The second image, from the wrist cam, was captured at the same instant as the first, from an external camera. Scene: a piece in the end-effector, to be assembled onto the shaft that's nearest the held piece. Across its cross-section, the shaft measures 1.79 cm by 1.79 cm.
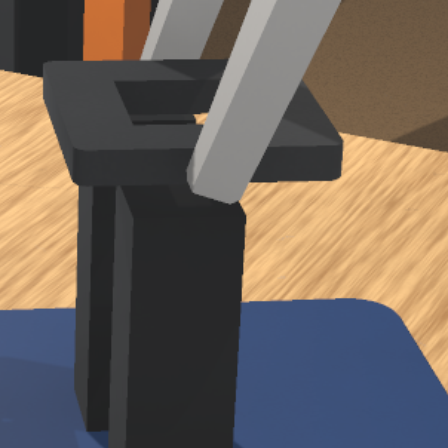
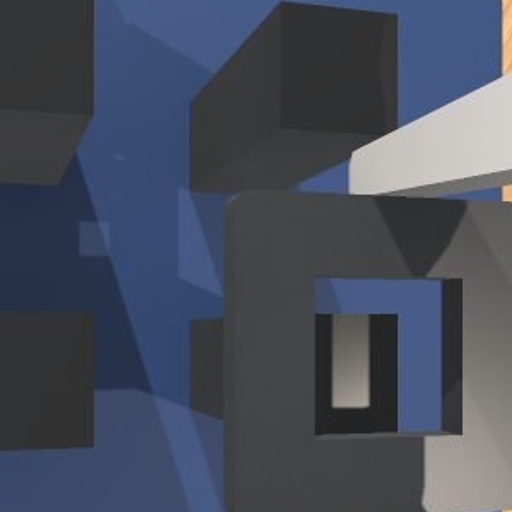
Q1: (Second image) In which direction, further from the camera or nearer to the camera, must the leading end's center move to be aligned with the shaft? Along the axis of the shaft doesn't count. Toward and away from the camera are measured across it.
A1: nearer
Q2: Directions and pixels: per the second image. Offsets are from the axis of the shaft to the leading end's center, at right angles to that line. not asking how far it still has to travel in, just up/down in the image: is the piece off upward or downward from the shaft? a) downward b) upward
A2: b
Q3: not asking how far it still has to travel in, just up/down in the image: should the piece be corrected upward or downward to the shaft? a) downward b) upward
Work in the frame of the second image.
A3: a
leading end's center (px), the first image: (186, 136)
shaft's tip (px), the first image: (180, 195)
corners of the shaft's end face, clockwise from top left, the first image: (116, 176), (224, 173), (246, 215), (133, 218)
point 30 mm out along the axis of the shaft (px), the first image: (188, 13)
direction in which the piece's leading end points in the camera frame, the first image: [-0.05, 0.90, 0.43]
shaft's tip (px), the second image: (340, 376)
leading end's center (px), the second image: (372, 356)
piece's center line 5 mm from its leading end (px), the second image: (387, 356)
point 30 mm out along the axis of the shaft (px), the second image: (437, 387)
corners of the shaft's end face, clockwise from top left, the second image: (280, 313), (397, 314), (397, 436), (280, 440)
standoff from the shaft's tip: 8.9 mm
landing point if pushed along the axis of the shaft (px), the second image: (347, 354)
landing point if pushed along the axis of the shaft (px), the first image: (184, 188)
